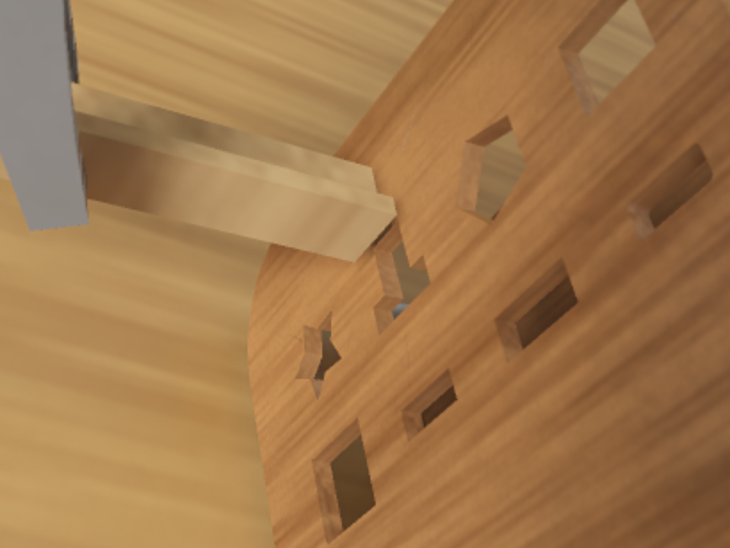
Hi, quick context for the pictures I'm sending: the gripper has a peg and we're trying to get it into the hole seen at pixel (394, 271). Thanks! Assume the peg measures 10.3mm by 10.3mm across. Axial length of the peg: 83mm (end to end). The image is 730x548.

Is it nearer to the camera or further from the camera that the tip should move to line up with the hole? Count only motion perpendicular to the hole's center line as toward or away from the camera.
nearer
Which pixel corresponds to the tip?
(368, 208)
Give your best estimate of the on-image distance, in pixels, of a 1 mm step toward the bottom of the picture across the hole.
8.0
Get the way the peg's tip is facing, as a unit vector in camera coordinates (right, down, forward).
[0.88, 0.19, 0.44]
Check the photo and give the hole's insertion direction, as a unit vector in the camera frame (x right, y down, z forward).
[0.87, 0.16, 0.46]
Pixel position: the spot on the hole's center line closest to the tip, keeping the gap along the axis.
(385, 269)
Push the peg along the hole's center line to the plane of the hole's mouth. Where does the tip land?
(377, 210)
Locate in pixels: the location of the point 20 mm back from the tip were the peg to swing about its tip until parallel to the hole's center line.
(230, 176)
